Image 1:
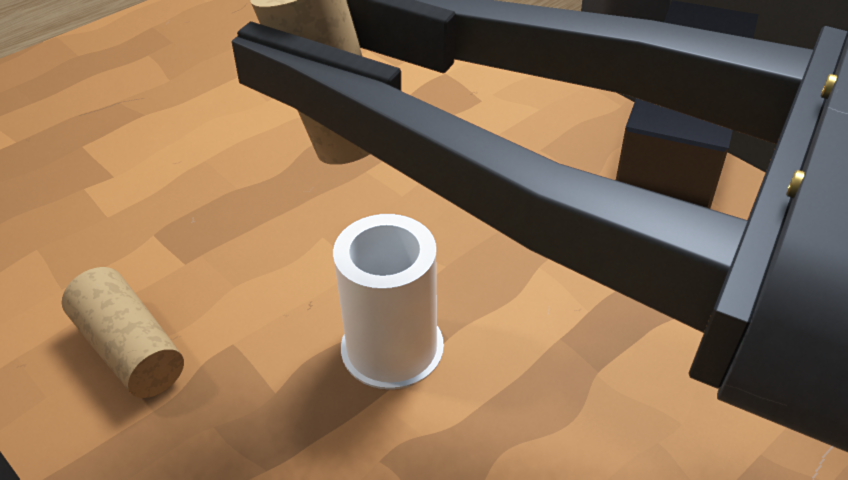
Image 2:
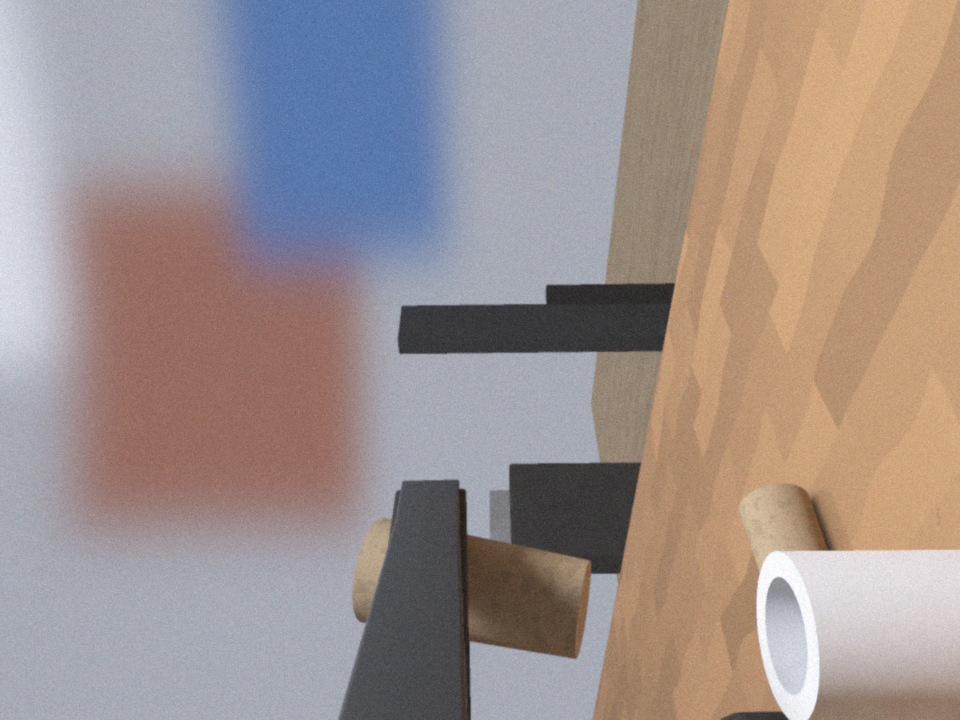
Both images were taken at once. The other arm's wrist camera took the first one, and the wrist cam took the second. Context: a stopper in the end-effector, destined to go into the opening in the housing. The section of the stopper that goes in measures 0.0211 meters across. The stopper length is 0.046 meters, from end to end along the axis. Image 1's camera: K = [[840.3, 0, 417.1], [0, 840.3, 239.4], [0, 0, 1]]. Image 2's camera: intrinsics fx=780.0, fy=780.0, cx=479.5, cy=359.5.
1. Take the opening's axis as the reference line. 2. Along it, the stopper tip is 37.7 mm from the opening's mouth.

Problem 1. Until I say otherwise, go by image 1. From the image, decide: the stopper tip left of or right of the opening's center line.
Left

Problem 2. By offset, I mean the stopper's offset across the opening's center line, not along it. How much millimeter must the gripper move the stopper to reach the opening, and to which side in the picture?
6.9 mm to the right

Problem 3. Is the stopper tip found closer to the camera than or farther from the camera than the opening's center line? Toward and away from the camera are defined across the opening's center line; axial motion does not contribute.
Farther

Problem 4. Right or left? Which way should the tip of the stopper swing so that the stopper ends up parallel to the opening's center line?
Left

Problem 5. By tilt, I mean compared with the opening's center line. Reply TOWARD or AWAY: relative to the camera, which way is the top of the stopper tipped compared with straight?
AWAY
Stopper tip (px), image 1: [351, 144]
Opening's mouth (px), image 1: [384, 249]
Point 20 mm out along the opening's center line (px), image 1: [380, 200]
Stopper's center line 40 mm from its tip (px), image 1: [301, 8]
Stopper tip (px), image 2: [583, 609]
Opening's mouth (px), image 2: [784, 634]
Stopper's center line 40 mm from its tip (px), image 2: [398, 574]
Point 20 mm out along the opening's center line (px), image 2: [680, 635]
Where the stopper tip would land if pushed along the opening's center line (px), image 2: [770, 607]
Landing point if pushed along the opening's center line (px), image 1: [361, 241]

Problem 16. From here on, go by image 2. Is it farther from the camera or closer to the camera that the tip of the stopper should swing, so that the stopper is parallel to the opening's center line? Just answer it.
Farther
